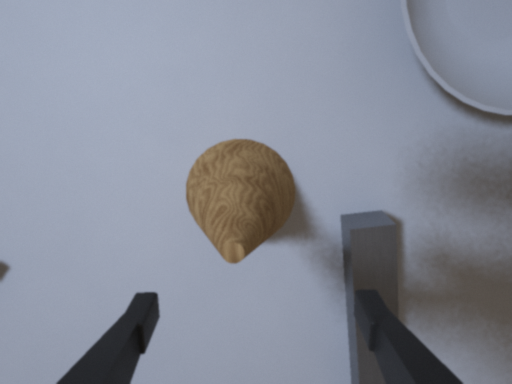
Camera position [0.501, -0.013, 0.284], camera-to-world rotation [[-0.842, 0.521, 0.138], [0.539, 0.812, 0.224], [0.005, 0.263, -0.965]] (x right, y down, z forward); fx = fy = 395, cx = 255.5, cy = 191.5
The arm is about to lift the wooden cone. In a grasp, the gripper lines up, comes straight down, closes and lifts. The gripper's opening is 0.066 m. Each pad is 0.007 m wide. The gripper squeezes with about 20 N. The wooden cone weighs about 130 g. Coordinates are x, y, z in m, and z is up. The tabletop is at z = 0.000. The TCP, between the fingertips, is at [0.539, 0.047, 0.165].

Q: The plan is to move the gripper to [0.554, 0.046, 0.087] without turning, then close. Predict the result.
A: It's held firmly, and lifts cleanly.

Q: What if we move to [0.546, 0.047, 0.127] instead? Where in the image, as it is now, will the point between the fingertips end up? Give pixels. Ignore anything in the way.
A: [243, 263]

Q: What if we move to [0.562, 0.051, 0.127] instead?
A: [216, 289]

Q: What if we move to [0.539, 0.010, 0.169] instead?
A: [191, 220]

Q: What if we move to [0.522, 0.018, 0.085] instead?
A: [252, 160]
